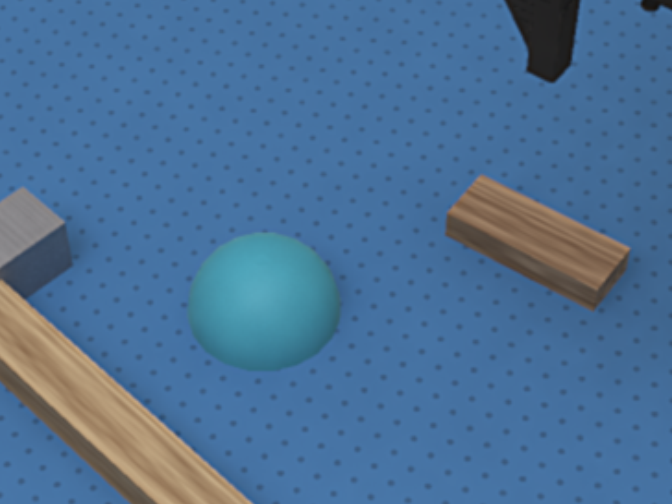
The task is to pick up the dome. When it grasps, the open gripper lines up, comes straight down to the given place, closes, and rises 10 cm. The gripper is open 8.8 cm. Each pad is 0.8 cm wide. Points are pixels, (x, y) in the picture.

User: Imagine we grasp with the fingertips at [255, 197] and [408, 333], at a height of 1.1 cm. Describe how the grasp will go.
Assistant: A finger catches its edge, and pushes it aside.
